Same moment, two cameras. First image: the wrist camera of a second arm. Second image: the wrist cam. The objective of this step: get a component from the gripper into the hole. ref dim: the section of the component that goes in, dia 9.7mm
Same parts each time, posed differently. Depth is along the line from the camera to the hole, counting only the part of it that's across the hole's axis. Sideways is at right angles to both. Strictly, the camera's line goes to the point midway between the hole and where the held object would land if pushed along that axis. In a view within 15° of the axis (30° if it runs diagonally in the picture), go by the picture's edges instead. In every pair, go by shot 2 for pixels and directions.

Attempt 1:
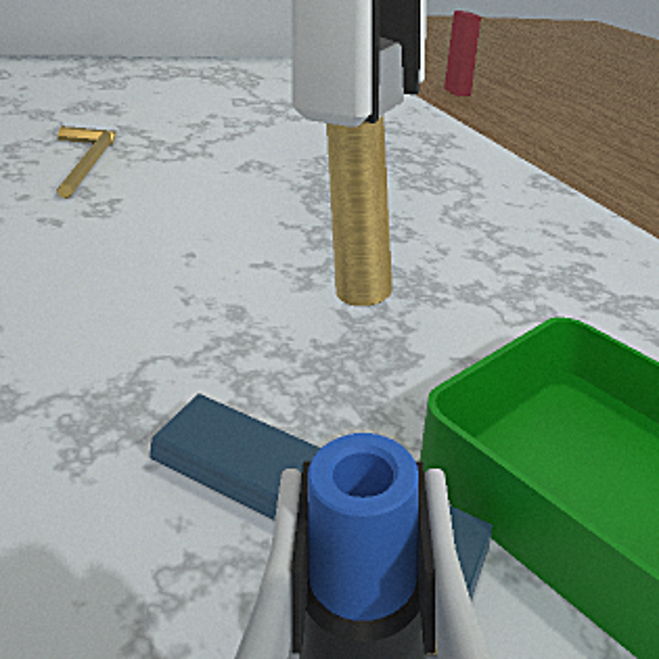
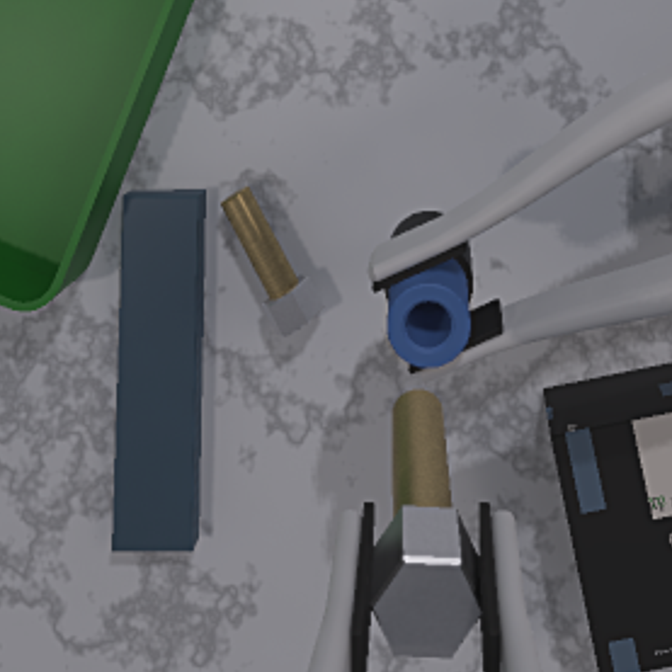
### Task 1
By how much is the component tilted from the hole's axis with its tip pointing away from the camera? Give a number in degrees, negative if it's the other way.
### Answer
-2

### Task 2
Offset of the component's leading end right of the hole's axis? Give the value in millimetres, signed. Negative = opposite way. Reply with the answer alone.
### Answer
-2.0

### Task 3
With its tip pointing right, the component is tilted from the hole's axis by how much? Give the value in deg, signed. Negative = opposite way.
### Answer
-3

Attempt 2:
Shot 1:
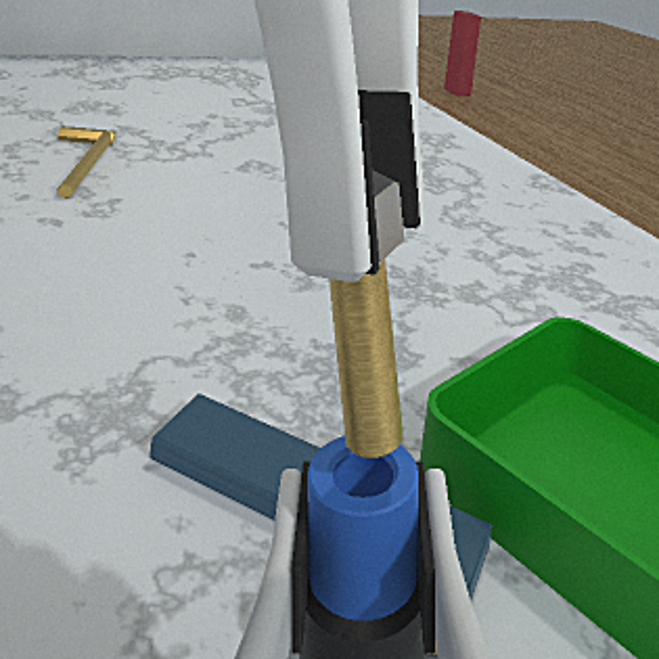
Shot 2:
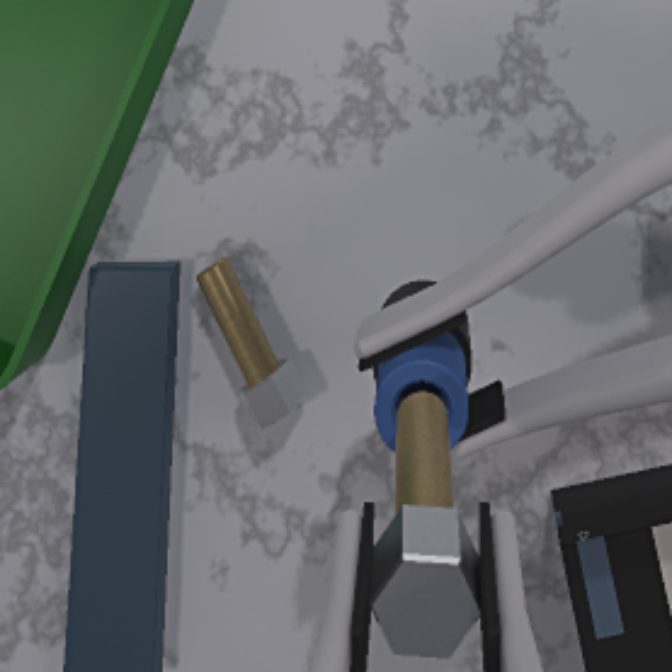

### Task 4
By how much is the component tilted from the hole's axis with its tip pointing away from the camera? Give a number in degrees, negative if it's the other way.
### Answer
-6

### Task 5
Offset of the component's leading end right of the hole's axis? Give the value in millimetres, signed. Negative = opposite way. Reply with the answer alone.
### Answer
0.2

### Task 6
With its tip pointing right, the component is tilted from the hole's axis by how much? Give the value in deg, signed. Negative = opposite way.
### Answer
-2

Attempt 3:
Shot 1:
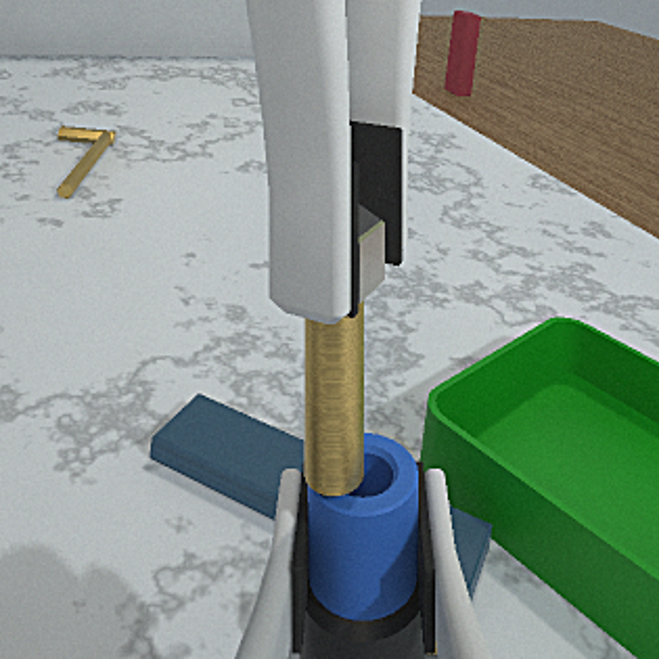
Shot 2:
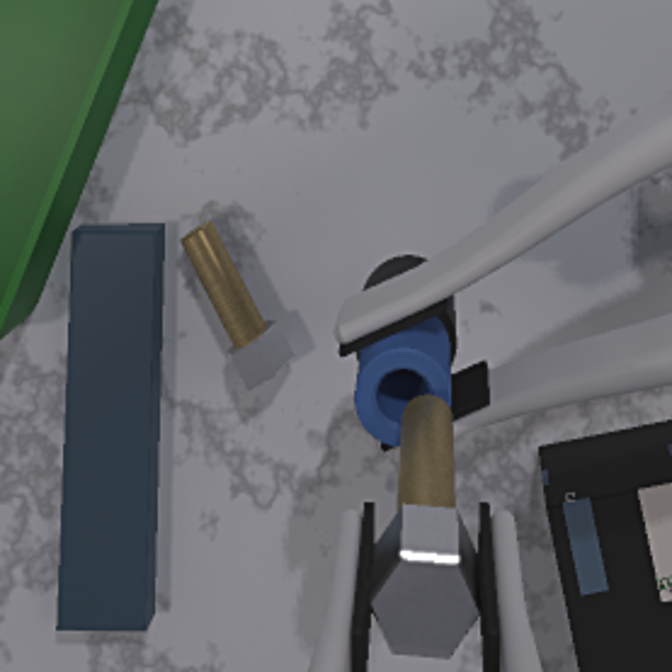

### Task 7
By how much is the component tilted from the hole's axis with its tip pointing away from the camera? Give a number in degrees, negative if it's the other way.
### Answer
0

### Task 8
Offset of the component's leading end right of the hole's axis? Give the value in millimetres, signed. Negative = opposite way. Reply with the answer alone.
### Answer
4.7

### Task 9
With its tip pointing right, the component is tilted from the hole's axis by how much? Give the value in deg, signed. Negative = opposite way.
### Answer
0

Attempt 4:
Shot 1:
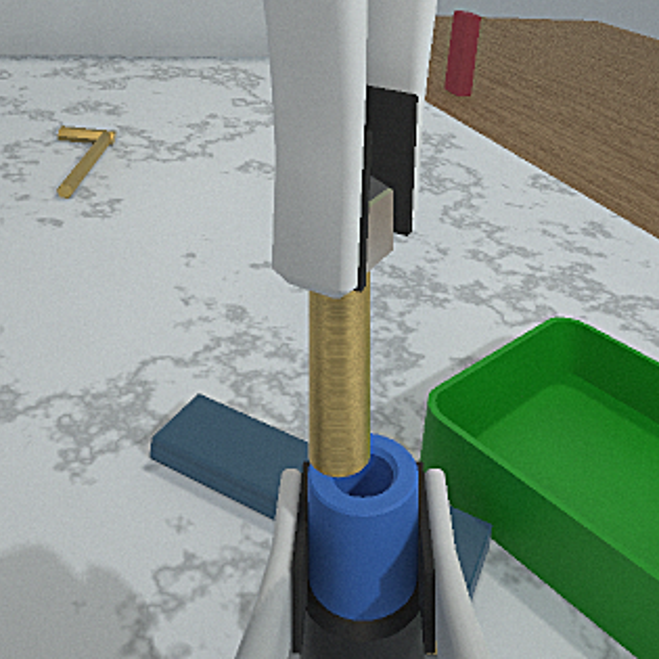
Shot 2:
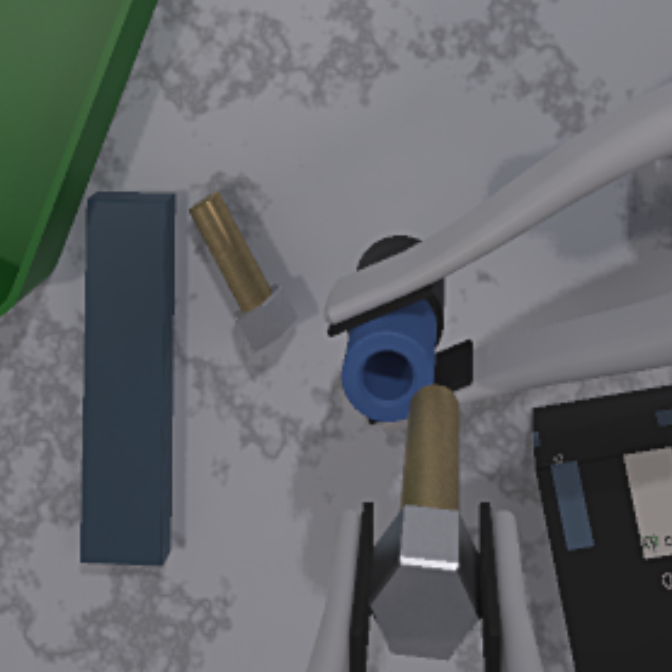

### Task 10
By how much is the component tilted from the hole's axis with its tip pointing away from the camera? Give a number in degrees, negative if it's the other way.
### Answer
0

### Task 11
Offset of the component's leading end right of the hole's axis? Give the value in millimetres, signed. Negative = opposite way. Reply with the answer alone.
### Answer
9.6

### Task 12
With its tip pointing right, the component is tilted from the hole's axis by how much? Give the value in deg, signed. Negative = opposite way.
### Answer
0

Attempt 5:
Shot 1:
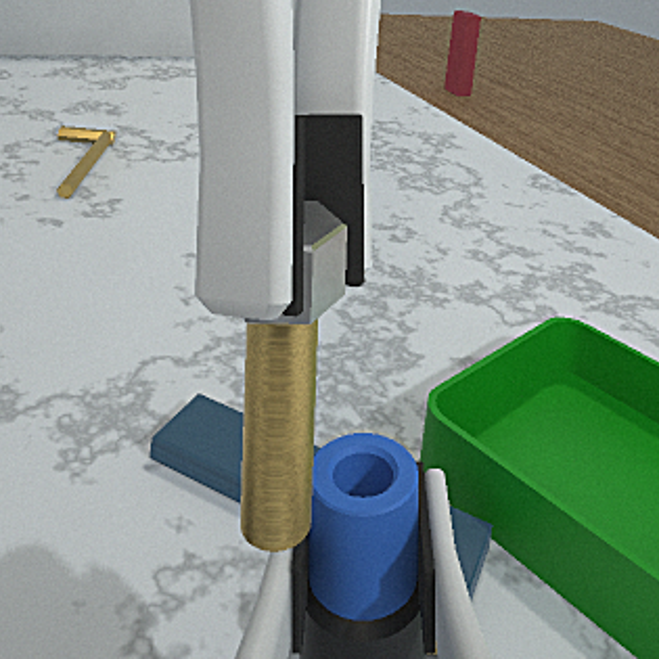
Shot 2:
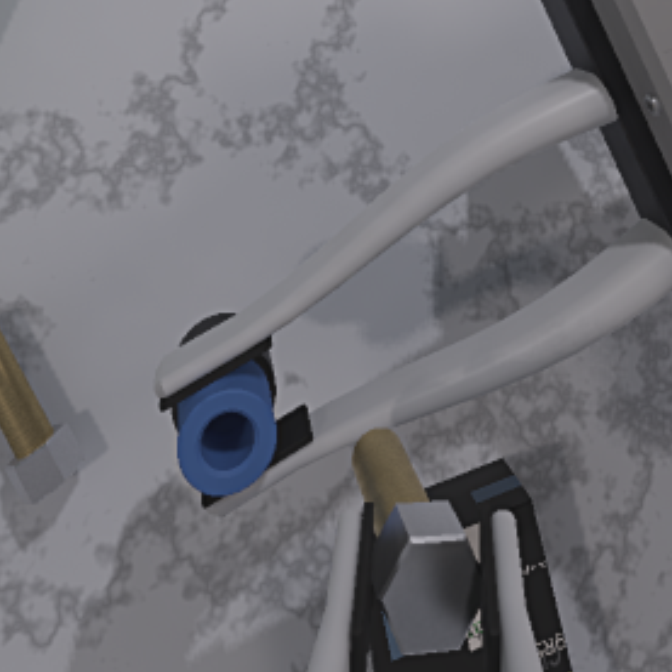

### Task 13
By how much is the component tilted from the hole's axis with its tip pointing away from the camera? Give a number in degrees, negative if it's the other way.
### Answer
2

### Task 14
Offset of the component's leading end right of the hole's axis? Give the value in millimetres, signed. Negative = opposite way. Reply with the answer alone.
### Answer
25.7

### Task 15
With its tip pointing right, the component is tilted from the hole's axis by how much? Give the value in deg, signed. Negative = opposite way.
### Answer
-1

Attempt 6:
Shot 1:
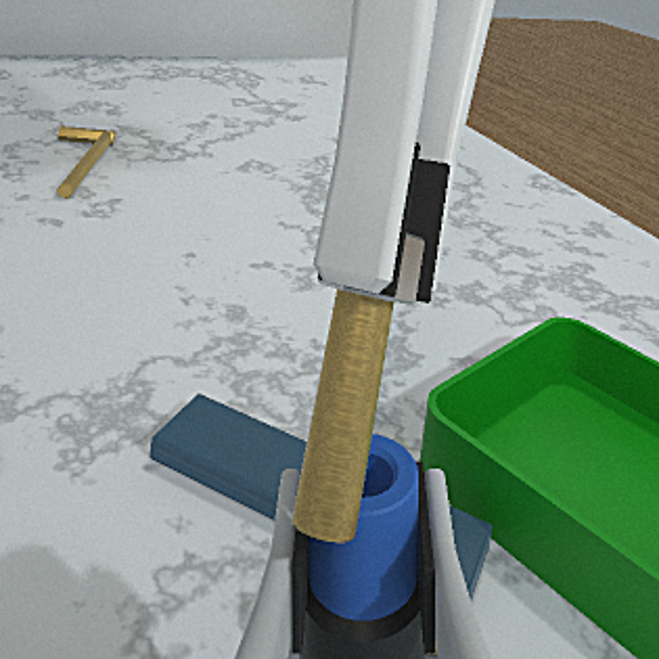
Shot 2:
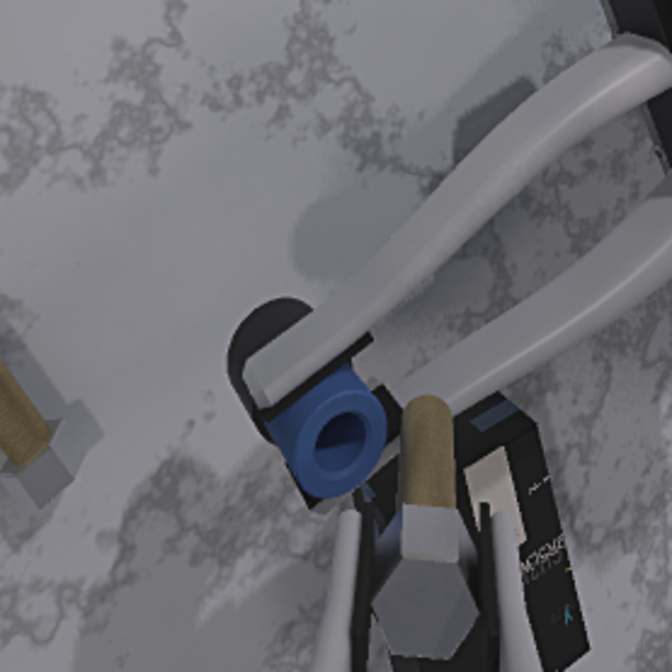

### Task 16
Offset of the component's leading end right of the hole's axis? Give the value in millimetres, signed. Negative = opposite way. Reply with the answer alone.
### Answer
13.8

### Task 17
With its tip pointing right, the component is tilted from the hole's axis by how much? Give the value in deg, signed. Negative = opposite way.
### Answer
24
